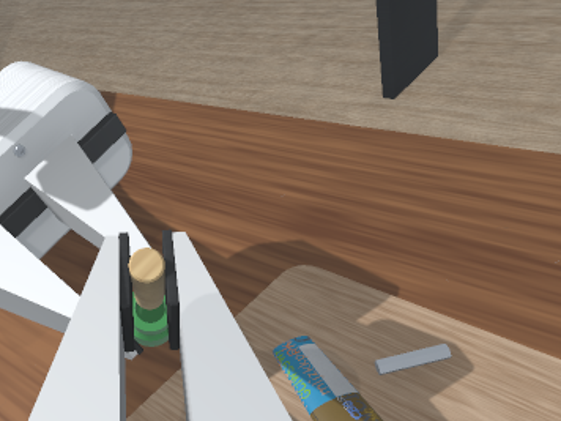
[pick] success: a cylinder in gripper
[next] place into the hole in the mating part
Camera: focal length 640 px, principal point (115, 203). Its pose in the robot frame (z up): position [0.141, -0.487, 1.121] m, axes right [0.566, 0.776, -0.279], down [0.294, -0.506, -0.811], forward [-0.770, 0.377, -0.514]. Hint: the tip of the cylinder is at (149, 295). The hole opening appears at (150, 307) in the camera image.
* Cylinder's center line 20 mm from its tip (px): (147, 277)
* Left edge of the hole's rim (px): (135, 307)
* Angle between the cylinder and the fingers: 60 degrees
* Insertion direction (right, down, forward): [0.06, 0.33, 0.94]
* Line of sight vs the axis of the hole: 10 degrees
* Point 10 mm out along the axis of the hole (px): (149, 301)
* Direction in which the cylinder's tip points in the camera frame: [0.07, 0.33, 0.94]

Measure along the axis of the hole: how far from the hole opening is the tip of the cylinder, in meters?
Hard to tell from nearly end-on: roughly 0.009 to 0.028 m. A side view would settle it.
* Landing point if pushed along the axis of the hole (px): (150, 309)
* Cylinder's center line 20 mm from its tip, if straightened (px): (148, 277)

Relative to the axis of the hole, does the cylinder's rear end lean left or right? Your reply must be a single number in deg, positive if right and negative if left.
0

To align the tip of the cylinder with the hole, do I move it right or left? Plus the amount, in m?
0.000 m

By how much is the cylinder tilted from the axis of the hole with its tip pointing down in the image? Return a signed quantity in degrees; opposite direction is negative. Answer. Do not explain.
0

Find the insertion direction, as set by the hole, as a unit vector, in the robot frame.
[-0.59, 0.24, -0.77]

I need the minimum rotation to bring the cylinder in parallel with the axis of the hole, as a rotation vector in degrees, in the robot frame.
[0, 0, 0]
